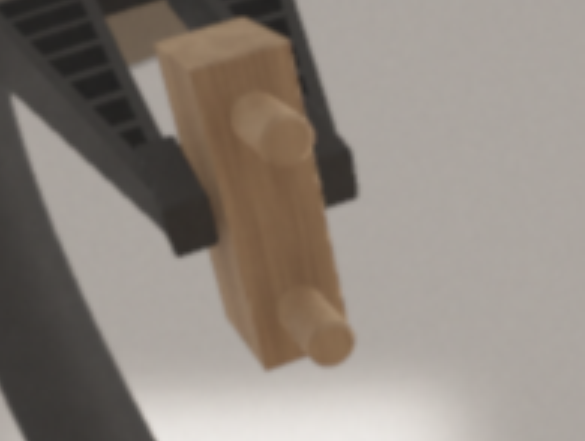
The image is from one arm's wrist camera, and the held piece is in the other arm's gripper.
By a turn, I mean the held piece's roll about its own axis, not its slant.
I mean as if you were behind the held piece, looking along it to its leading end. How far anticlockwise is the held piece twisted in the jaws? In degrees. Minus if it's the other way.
1.0
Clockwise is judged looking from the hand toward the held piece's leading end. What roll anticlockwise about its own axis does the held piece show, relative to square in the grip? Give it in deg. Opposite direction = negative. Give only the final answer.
1.0
